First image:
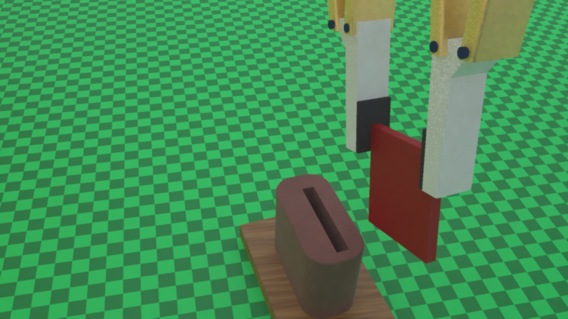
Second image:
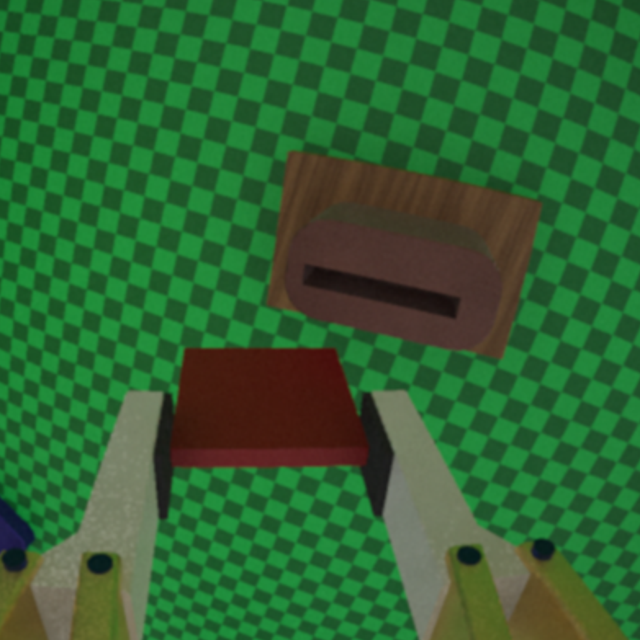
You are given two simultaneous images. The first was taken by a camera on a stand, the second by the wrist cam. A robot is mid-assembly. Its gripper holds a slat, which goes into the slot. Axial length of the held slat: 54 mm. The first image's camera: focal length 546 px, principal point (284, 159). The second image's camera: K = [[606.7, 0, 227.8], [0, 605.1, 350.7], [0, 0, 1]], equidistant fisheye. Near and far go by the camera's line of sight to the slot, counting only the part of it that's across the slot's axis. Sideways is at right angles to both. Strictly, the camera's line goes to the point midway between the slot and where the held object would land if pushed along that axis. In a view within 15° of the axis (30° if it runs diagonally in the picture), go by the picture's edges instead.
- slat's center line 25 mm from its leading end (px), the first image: (402, 194)
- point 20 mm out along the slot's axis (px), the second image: (374, 309)
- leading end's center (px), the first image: (399, 239)
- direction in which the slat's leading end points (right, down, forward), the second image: [0.00, -0.45, 0.89]
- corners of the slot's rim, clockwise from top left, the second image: (304, 263), (461, 297), (455, 319), (301, 284)
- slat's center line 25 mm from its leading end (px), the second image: (264, 396)
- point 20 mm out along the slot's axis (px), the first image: (327, 190)
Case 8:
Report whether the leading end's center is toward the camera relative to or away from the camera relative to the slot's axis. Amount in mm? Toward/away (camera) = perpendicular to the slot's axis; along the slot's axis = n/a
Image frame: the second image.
36 mm away
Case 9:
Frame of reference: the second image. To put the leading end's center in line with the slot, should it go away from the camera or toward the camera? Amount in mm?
36 mm toward
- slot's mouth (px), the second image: (380, 290)
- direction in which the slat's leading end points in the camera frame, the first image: [0.03, 0.93, 0.36]
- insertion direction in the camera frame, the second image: [0.32, -0.34, 0.88]
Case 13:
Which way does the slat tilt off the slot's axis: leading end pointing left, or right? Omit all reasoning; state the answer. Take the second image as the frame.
left
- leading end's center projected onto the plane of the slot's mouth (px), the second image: (266, 346)
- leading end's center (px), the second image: (260, 355)
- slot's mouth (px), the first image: (324, 217)
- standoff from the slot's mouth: 8 mm
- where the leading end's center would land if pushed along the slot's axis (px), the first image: (397, 250)
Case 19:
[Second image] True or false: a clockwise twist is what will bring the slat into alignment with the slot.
True
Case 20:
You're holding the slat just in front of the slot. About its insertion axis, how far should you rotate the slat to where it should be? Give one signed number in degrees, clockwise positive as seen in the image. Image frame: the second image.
+6°
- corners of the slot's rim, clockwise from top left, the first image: (302, 189), (313, 186), (349, 249), (336, 252)
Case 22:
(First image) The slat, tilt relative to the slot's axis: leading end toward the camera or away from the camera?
toward
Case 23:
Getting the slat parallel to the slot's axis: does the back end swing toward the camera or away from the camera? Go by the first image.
toward
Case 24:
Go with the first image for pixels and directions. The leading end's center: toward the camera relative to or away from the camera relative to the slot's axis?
toward
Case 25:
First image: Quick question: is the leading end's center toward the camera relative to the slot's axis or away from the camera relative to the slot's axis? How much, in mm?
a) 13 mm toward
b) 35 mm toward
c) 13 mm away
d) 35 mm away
a
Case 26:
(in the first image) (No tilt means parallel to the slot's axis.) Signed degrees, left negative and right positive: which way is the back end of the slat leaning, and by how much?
-7°
